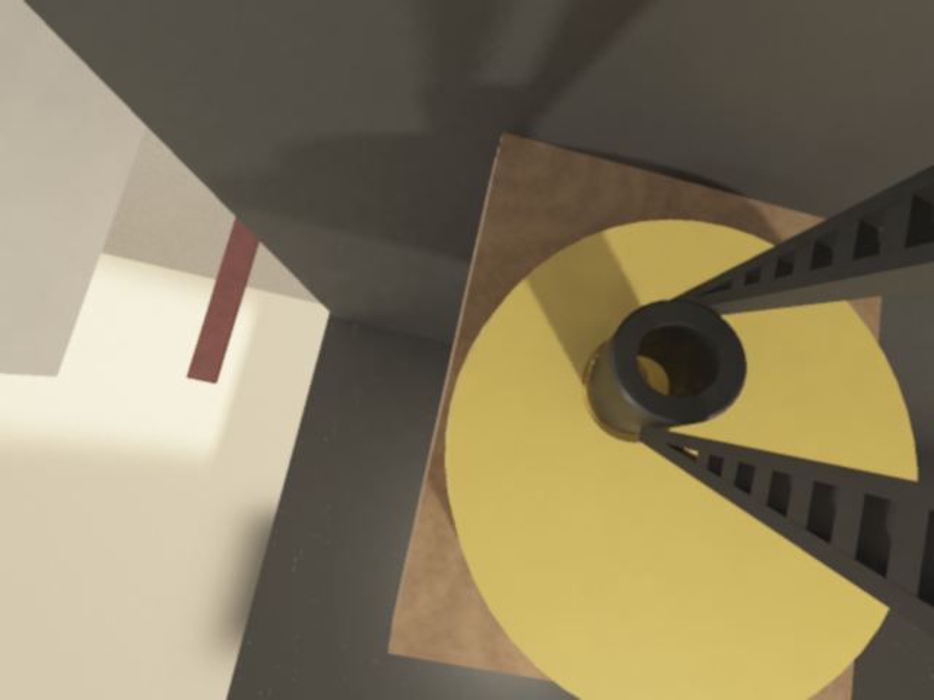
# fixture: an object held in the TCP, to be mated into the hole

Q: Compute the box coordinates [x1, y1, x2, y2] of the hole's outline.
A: [589, 341, 678, 434]
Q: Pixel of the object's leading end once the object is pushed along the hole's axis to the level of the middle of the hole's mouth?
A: [631, 384]
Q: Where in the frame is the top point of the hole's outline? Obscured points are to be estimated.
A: [629, 341]
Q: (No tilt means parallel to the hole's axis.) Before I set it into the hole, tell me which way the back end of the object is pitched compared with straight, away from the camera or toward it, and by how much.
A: Toward the camera by 14°
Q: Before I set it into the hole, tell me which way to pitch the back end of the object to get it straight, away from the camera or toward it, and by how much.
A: Away from the camera by 14°
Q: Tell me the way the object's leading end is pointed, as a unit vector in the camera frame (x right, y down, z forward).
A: [0.14, 0.24, 0.96]
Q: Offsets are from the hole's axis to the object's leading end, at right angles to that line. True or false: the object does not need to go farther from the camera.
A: False
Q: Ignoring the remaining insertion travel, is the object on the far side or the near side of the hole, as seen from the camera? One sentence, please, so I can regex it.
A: It is on the near side.
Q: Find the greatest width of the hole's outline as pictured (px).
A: 95 px
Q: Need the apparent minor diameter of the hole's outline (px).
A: 88 px
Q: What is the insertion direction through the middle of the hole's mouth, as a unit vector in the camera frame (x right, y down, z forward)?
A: [-0.10, 0.12, 0.99]
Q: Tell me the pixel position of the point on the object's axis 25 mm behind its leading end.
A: [670, 363]
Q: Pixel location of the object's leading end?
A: [638, 384]
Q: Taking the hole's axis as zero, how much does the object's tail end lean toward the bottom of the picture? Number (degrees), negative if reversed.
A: -8
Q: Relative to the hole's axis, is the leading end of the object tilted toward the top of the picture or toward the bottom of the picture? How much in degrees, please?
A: down, 8 deg
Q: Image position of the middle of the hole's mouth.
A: [634, 387]
